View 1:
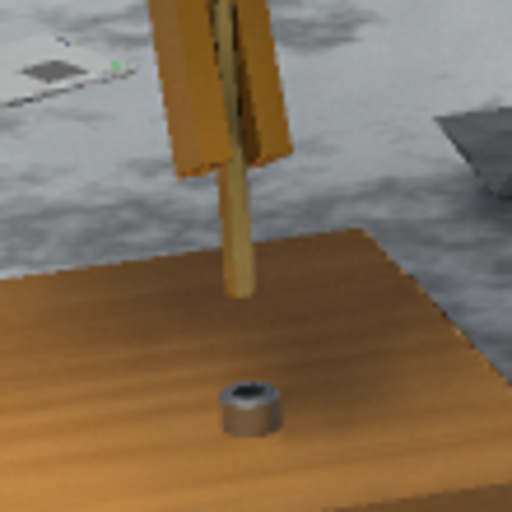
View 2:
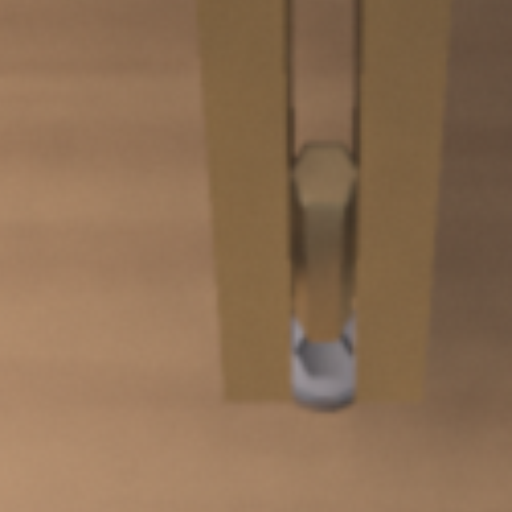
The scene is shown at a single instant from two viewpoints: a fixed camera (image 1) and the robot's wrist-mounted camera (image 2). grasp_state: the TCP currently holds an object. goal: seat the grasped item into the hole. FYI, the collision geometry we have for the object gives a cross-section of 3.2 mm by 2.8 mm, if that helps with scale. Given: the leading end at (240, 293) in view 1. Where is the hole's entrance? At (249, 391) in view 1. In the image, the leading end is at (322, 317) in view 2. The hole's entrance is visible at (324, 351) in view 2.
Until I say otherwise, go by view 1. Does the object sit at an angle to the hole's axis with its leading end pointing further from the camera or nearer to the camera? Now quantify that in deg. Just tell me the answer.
0°
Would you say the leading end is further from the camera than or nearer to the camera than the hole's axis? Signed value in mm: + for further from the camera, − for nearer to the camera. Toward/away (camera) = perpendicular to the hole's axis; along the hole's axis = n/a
-0.1
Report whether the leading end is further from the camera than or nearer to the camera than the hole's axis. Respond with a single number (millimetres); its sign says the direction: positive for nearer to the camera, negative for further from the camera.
0.1
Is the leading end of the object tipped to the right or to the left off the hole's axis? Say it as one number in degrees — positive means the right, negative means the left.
0
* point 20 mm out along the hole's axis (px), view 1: (234, 208)
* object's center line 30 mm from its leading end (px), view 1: (220, 13)
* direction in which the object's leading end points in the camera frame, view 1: [0.10, 0.97, 0.23]
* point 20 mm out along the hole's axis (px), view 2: (324, 281)
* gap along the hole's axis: 10.8 mm
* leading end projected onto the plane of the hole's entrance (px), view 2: (323, 352)
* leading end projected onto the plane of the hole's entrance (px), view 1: (248, 391)
